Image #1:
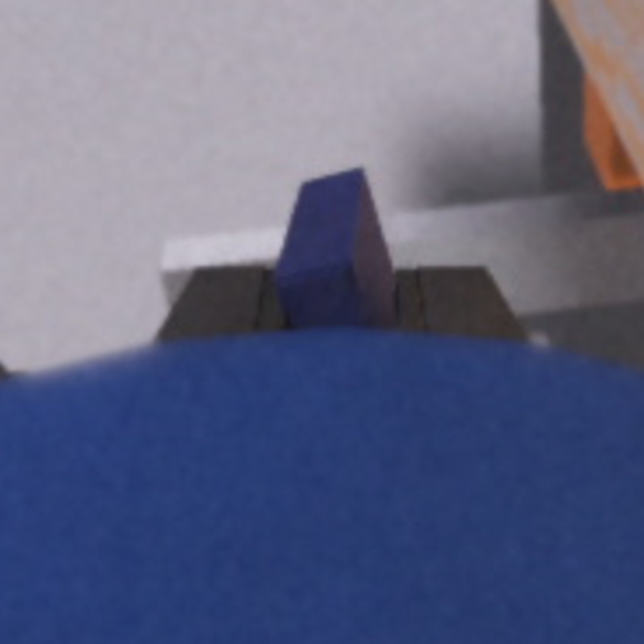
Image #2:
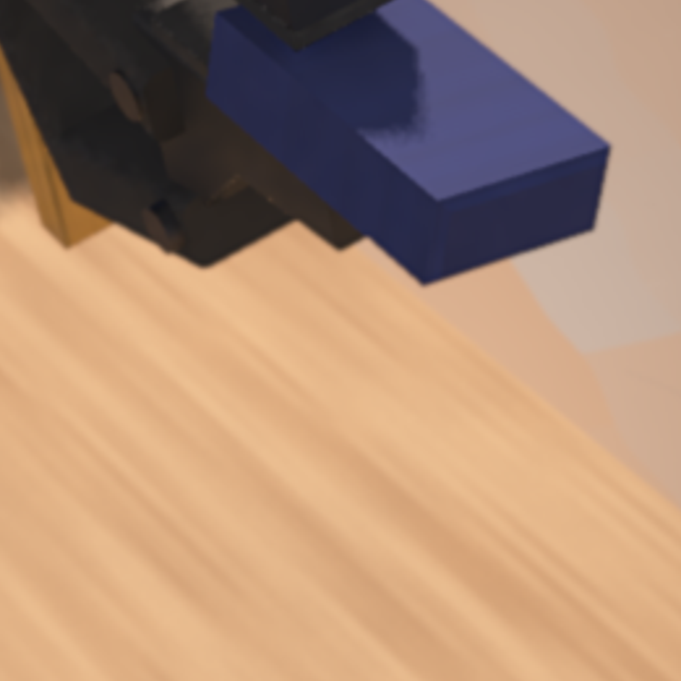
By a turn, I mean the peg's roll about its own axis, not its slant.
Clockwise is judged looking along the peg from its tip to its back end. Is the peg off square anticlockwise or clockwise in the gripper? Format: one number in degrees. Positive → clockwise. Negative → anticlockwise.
+16
